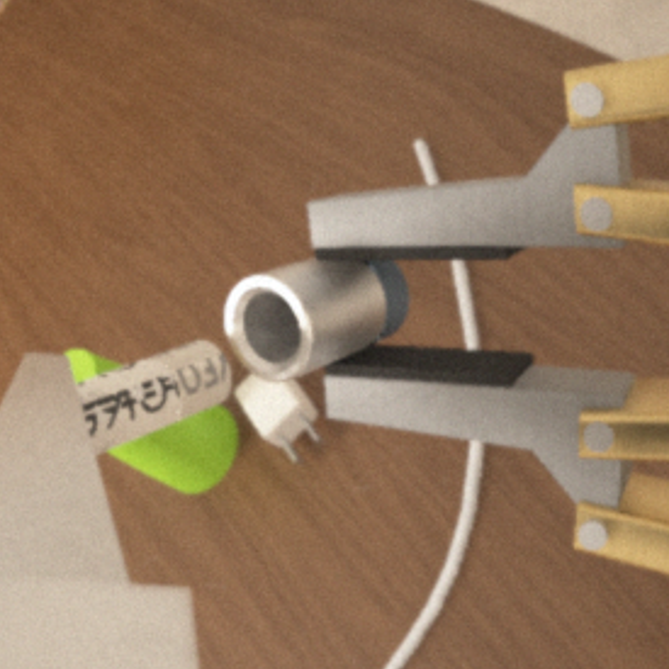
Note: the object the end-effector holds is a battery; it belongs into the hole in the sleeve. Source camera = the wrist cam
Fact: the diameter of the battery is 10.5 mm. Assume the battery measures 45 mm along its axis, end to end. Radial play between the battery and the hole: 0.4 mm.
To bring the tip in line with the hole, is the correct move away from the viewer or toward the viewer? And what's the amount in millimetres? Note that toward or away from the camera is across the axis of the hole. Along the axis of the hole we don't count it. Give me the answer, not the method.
12.1 mm toward
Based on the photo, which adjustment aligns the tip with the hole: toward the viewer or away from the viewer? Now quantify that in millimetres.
12.1 mm toward
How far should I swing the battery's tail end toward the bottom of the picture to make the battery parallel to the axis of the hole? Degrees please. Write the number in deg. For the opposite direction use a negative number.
0
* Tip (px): (208, 372)
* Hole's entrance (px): (265, 329)
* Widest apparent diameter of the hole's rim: 74 px
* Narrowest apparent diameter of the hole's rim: 55 px
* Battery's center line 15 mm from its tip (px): (140, 398)
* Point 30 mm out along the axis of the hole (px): (120, 382)
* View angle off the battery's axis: 46°
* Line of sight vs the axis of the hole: 41°
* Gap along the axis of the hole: 2.8 mm
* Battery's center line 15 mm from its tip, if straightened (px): (140, 398)
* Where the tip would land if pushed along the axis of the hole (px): (219, 367)
